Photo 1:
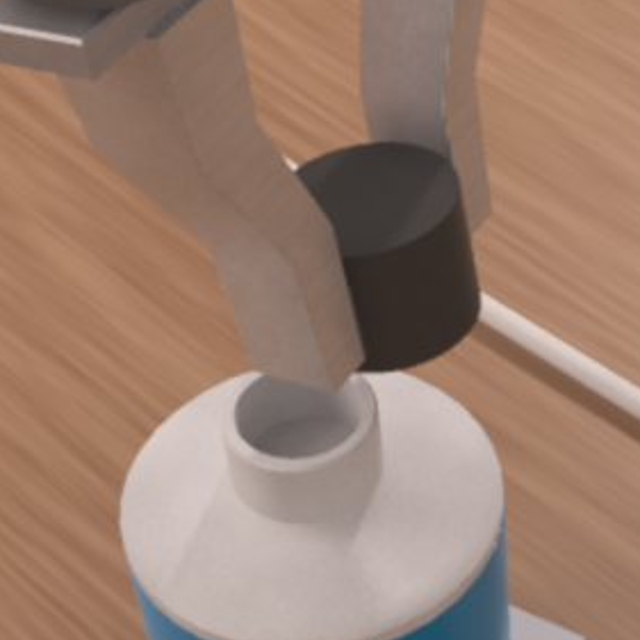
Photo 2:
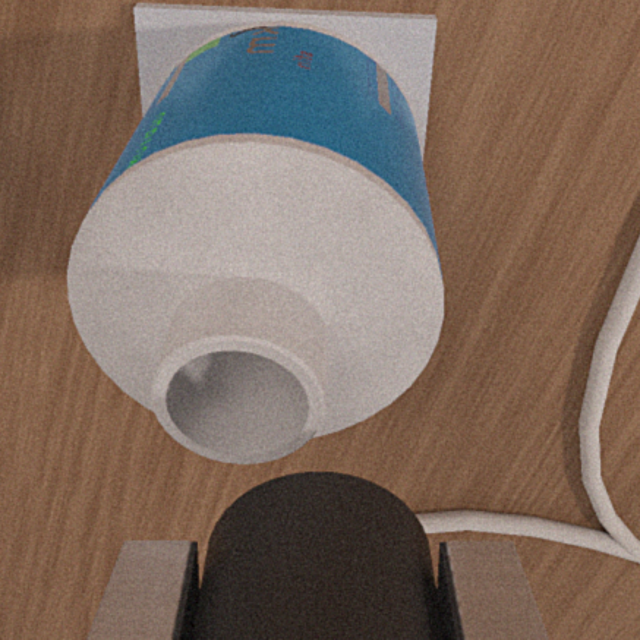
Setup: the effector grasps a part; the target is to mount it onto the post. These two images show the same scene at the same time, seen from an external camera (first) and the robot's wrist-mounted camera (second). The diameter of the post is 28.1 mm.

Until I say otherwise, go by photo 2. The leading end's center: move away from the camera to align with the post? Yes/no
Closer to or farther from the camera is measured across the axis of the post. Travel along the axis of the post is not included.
No
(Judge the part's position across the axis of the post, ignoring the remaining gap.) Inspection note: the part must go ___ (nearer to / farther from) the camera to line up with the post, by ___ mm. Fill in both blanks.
Nearer to, 10.4 mm
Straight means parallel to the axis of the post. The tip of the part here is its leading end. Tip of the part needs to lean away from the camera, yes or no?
No
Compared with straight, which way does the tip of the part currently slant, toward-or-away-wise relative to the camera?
Away from the camera
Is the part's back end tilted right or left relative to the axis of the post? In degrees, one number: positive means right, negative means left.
1
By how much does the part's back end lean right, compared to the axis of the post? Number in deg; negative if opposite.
1
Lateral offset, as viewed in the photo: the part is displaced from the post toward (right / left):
Right
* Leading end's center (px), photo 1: [388, 315]
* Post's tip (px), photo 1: [298, 411]
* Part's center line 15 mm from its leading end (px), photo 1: [372, 243]
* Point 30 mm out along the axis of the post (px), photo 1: [278, 283]
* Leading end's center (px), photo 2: [318, 561]
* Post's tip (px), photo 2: [237, 405]
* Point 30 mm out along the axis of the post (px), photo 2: [200, 607]
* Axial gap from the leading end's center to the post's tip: 16.4 mm
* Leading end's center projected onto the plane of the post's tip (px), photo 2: [322, 460]
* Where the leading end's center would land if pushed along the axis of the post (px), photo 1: [395, 383]
